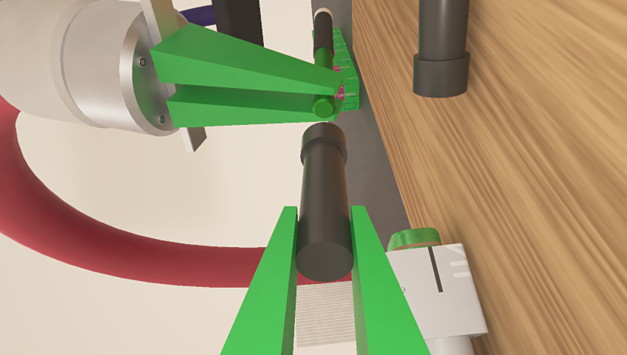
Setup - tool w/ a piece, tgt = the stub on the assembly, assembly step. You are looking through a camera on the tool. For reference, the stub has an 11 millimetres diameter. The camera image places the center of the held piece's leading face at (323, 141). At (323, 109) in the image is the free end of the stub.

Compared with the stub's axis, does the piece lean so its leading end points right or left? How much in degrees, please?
0.0°

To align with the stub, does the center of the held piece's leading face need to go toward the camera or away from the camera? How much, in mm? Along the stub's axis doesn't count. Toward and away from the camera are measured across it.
away, 4 mm

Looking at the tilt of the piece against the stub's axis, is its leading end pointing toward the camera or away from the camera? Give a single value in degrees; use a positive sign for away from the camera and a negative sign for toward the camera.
6.2

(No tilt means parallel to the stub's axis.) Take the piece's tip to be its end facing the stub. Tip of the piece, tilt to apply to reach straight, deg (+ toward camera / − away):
6.2°

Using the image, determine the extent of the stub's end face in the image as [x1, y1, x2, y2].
[314, 101, 333, 117]

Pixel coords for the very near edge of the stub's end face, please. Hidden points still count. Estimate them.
(323, 101)

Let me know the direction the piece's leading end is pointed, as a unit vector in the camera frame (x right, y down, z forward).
[0.01, -0.58, 0.81]

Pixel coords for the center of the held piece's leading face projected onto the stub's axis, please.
(324, 148)

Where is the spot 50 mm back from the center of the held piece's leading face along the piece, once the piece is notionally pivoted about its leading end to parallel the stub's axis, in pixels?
(324, 234)

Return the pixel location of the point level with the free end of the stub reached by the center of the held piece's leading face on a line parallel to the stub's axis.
(323, 102)
